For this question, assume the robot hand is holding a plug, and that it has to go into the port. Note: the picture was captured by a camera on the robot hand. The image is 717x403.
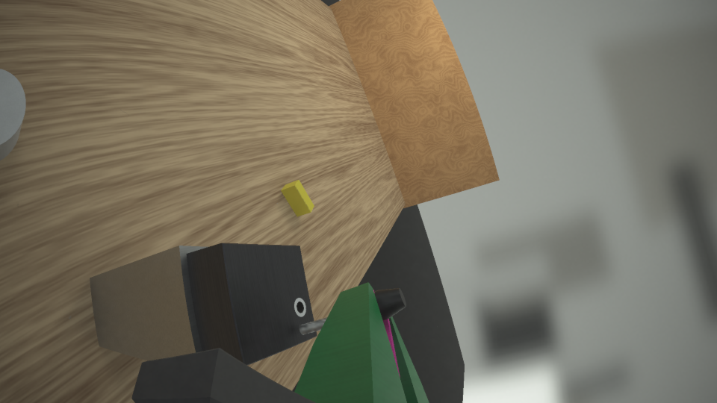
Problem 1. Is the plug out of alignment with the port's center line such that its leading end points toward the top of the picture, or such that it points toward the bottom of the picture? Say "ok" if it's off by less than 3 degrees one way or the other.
down

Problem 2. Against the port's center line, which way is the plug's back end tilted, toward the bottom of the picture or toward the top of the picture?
up

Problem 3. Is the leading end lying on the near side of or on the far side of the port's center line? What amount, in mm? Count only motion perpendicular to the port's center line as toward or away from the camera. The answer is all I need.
3.7 mm to the near side

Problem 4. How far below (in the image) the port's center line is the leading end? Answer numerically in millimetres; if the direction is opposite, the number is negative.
8.9

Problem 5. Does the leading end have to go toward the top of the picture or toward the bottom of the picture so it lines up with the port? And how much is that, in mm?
8.9 mm up

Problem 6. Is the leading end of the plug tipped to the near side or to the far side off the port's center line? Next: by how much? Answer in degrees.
9 degrees to the near side

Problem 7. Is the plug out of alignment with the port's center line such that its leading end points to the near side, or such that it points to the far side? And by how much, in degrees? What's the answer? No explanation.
9 degrees to the near side
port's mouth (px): (300, 307)
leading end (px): (300, 330)
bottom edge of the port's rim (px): (300, 313)
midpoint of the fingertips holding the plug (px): (367, 302)
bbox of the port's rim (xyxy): [296, 301, 303, 313]
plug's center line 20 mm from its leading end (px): (348, 315)
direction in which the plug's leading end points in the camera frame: [-0.91, 0.39, 0.17]
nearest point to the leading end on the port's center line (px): (303, 306)
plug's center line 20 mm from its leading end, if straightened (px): (347, 326)
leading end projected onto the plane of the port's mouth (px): (297, 330)
